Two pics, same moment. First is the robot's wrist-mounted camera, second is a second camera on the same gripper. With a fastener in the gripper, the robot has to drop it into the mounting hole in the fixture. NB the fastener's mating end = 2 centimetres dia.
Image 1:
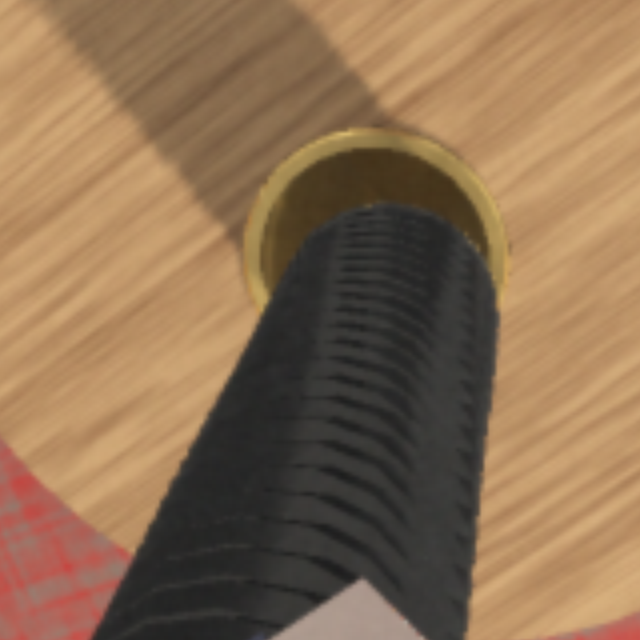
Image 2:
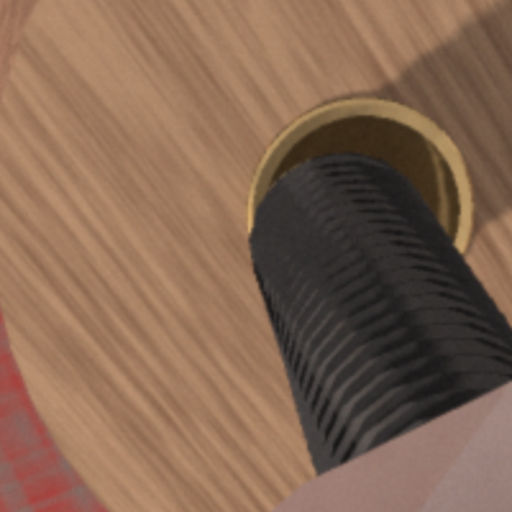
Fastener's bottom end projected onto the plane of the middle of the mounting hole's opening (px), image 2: (334, 232)
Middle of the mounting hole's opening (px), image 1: (373, 260)
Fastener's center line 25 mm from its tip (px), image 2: (377, 316)
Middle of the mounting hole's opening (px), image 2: (363, 215)
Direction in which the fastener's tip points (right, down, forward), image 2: [-0.24, -0.44, 0.87]
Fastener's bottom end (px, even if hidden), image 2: (340, 241)
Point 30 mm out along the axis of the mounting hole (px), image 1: (338, 351)
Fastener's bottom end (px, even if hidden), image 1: (391, 302)
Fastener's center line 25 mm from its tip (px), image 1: (362, 397)
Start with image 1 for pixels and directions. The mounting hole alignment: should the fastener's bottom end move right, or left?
Left
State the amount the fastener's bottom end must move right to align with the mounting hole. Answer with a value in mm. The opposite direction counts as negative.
-2.0
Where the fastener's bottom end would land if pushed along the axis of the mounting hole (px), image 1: (394, 292)
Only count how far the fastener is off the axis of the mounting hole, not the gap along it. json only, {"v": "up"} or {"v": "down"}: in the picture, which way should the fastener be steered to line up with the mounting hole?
{"v": "up"}
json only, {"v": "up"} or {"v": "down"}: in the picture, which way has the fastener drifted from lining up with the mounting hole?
{"v": "down"}
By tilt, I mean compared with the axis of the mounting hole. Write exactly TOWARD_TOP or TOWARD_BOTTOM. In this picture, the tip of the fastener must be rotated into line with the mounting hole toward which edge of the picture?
TOWARD_BOTTOM
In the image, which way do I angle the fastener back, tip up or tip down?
Tip down
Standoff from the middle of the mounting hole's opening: 3.6 mm
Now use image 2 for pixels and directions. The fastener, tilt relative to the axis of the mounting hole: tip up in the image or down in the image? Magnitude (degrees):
1° down
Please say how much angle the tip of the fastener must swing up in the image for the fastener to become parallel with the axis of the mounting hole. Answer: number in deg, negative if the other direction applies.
1
